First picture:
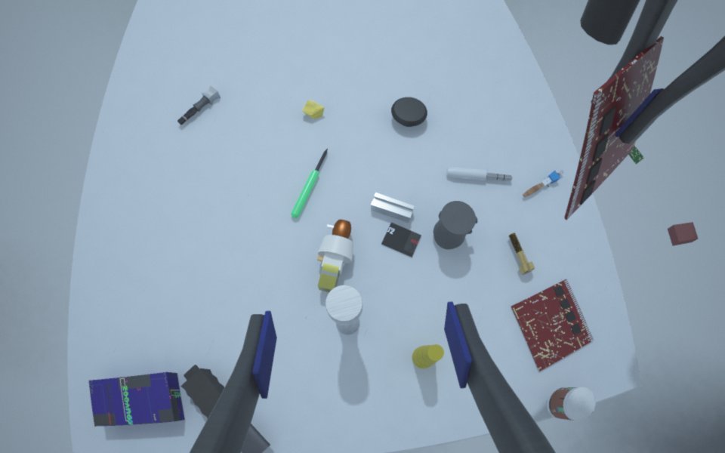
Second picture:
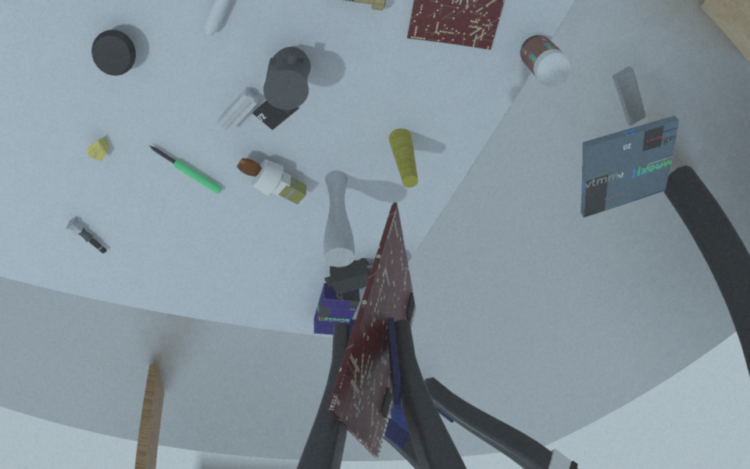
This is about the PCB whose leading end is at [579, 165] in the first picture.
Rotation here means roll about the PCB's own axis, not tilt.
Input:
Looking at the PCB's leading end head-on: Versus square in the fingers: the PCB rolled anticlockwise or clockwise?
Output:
anticlockwise
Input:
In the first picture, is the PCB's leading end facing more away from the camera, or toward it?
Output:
toward
